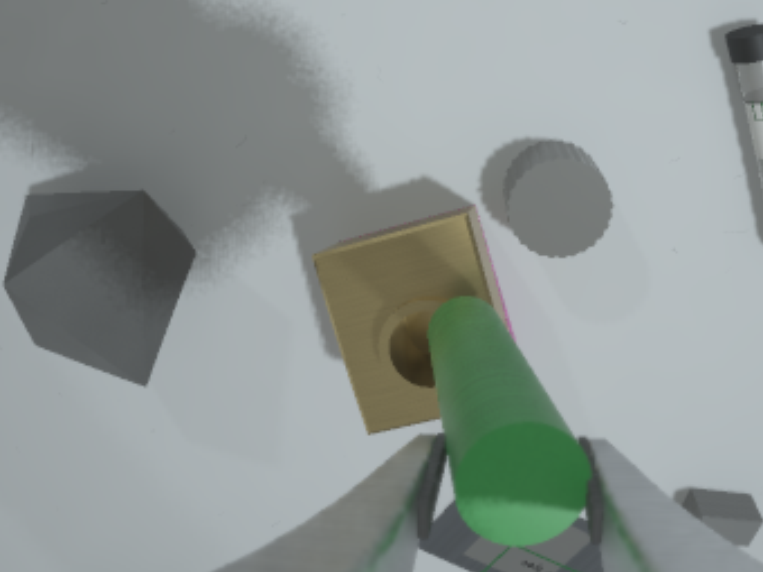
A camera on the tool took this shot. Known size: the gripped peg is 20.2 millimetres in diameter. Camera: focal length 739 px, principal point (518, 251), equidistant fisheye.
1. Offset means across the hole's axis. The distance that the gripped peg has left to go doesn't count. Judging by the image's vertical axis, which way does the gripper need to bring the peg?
Down
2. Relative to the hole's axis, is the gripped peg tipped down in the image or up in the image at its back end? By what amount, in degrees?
0°
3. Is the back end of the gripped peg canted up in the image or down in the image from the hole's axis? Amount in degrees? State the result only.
0°
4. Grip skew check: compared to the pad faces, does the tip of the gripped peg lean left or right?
Left
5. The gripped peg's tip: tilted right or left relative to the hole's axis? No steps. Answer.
Left
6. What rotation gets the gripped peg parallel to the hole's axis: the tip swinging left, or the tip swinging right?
Right
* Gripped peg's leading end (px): (465, 333)
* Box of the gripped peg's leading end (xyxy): [428, 296, 502, 369]
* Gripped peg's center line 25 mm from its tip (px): (474, 358)
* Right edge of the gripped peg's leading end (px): (502, 331)
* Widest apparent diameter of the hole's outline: 80 px
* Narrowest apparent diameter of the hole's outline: 75 px
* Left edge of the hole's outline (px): (389, 349)
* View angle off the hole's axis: 16°
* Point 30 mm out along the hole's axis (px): (413, 380)
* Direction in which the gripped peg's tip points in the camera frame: [-0.16, -0.13, 0.98]
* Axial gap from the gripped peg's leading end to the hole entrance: 9.5 mm
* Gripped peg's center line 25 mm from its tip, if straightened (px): (457, 358)
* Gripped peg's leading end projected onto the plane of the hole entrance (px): (467, 325)
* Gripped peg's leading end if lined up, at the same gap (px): (424, 358)
